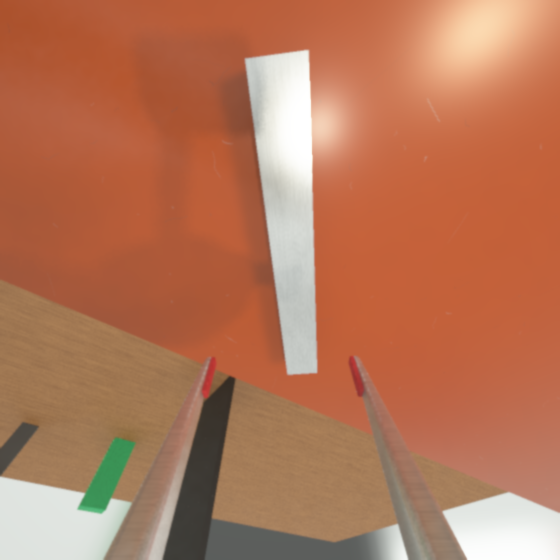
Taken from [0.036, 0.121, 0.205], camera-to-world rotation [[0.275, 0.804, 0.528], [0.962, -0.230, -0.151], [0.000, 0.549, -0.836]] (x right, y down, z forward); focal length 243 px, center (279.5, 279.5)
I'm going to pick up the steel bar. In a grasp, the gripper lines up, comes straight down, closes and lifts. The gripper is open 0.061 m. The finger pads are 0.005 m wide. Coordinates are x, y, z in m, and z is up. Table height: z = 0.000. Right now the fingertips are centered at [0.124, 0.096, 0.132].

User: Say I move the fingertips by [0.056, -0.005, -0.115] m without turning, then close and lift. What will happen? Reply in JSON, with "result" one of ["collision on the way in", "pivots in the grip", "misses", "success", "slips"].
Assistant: {"result": "pivots in the grip"}

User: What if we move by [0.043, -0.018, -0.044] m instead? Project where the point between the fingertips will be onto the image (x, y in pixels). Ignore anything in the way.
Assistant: [274, 351]
